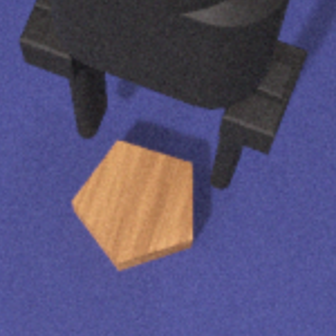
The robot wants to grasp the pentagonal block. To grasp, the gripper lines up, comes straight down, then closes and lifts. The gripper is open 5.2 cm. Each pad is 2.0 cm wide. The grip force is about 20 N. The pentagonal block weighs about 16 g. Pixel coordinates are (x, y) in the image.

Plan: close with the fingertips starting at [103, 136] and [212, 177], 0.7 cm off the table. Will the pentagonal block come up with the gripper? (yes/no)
yes
